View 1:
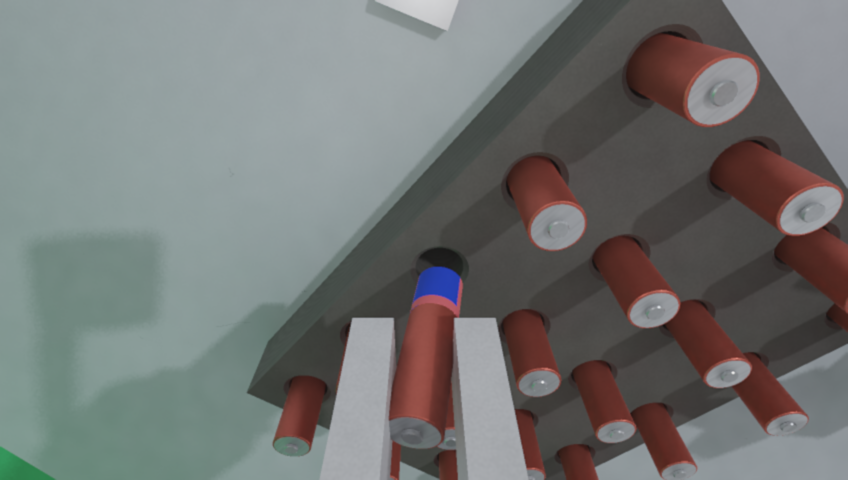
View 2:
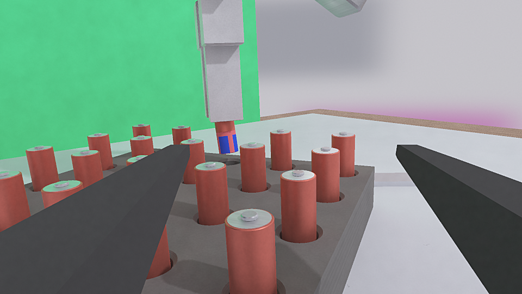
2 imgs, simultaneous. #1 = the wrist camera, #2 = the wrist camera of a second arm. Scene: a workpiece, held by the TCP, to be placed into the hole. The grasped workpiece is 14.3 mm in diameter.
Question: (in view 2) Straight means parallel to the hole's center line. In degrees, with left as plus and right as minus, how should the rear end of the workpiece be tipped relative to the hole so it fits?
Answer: -5°
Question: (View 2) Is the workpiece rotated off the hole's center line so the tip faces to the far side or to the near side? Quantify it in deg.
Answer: near side, 8 degrees
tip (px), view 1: [440, 283]
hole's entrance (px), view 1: [439, 270]
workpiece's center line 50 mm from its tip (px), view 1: [412, 433]
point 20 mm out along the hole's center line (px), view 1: [441, 312]
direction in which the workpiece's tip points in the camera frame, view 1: [0.16, -0.59, 0.79]
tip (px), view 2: [228, 152]
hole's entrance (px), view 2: [229, 161]
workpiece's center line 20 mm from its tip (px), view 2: [224, 125]
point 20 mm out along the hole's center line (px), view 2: [227, 135]
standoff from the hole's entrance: 6.9 mm
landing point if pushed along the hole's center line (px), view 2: [229, 161]
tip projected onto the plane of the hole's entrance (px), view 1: [439, 269]
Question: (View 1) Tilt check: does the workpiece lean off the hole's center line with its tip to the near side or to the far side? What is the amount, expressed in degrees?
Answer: near side, 3 degrees
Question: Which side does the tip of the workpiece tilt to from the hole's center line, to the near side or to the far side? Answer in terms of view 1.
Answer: near side
